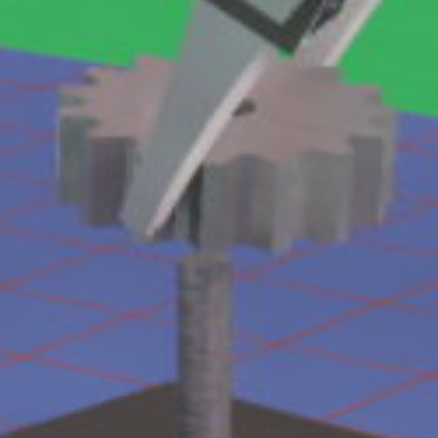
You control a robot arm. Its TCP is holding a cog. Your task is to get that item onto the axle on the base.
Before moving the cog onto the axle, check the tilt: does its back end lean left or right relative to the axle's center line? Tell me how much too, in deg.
3 degrees right
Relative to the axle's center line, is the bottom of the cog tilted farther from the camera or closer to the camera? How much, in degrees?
6 degrees farther
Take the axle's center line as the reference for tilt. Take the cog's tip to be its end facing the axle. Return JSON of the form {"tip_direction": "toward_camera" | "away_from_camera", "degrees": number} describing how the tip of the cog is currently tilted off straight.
{"tip_direction": "away_from_camera", "degrees": 6}
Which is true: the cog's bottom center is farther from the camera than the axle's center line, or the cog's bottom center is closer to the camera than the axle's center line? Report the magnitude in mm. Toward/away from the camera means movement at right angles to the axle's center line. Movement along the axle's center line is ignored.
2.1 mm closer
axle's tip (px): [204, 258]
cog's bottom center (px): [221, 193]
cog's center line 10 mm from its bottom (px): [225, 131]
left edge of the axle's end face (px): [176, 259]
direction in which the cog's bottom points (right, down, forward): [-0.02, 0.88, 0.47]
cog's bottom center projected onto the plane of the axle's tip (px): [221, 262]
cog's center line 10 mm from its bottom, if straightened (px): [221, 129]
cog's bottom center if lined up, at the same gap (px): [203, 190]
